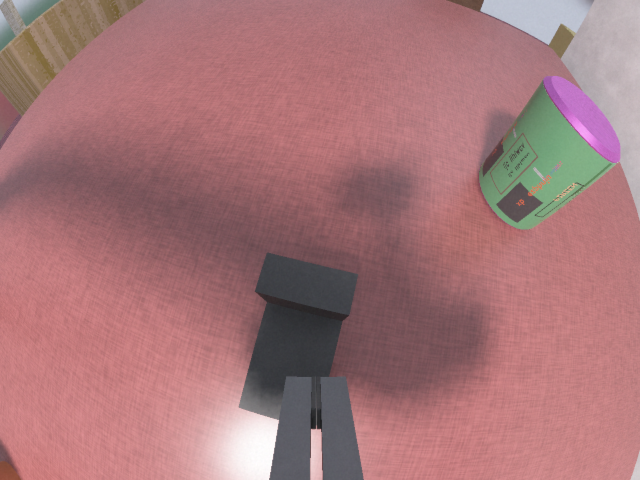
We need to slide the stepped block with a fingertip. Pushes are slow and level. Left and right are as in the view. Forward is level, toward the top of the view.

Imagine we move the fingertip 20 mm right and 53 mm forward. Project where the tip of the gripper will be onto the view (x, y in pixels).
(357, 277)

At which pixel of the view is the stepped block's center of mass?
(299, 329)

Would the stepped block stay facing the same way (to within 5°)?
No.

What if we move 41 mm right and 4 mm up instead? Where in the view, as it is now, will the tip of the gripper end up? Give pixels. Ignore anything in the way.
(405, 383)

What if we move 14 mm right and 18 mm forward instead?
(346, 349)

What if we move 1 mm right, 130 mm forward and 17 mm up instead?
(318, 133)

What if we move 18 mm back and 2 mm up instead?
(316, 422)

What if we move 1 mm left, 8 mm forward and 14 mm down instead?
(313, 367)

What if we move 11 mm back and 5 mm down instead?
(316, 405)

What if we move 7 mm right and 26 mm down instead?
(329, 378)
